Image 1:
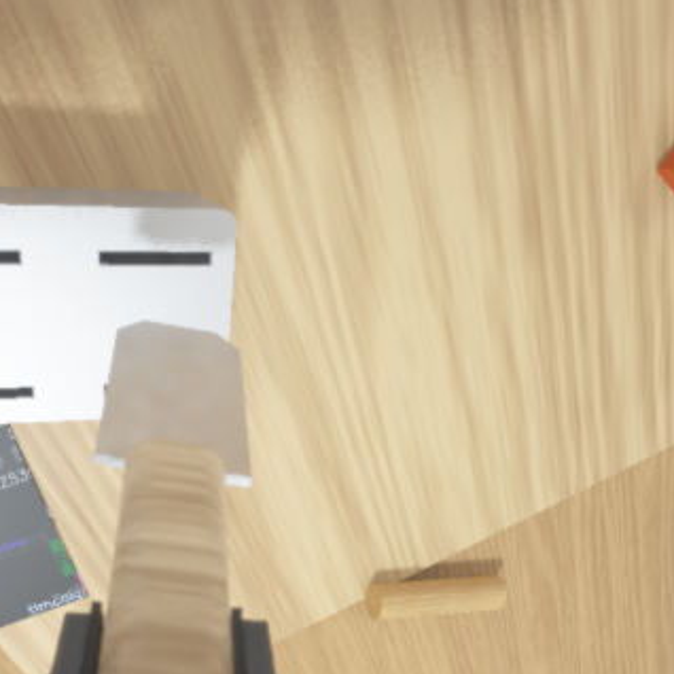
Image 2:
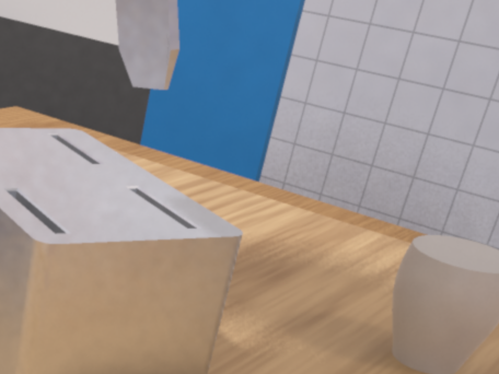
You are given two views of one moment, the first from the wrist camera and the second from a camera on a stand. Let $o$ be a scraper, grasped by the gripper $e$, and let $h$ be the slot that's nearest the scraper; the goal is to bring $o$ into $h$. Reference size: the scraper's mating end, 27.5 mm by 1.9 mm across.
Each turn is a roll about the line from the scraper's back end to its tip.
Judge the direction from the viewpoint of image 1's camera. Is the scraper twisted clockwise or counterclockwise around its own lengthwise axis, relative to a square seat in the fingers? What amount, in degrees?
7° clockwise

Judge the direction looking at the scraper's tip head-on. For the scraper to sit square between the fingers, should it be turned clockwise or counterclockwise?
clockwise

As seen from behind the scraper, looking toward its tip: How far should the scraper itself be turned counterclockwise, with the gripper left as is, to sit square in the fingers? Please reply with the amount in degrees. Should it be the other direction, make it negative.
7

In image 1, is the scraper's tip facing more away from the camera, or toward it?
away

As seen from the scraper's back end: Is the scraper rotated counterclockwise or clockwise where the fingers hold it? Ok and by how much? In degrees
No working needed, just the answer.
7° clockwise
